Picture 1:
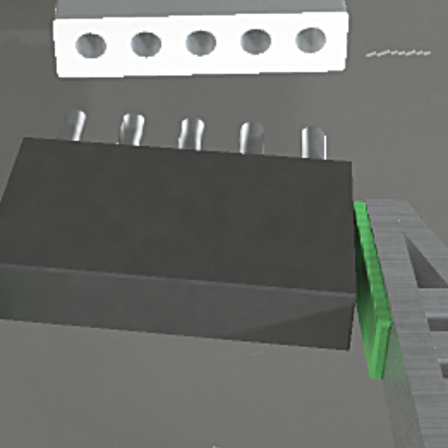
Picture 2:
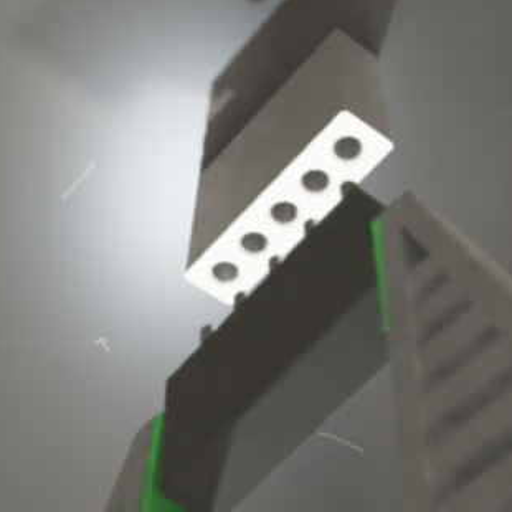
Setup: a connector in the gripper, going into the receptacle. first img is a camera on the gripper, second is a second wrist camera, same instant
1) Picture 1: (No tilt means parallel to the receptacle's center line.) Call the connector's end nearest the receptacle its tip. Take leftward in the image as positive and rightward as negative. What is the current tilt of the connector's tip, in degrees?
-7°
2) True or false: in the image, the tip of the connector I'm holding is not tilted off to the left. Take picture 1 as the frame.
True
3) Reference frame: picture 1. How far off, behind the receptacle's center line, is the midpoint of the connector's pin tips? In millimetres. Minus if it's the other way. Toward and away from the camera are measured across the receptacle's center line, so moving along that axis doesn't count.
2.4
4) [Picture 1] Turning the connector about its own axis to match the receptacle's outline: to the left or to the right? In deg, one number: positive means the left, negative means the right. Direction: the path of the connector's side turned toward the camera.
2
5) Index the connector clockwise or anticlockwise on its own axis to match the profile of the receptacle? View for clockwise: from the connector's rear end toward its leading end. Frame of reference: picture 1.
anticlockwise
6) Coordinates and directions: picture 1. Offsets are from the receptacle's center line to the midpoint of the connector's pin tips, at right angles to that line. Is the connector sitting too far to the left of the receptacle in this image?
Yes
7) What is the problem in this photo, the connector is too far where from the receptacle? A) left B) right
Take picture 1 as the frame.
A
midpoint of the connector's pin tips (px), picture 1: [192, 126]
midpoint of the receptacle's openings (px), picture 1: [200, 45]
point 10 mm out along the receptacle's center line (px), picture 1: [202, 87]
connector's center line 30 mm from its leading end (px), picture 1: [165, 300]
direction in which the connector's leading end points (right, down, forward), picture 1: [0.11, -0.52, 0.84]
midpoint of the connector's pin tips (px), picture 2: [277, 262]
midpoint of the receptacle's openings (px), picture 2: [284, 214]
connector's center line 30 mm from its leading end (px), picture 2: [292, 403]
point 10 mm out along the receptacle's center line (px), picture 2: [283, 253]
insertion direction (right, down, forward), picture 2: [0.00, -0.51, 0.86]
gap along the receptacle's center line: 15.5 mm
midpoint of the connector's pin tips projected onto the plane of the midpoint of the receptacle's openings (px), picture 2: [278, 200]
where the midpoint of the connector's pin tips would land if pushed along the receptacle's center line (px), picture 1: [191, 59]
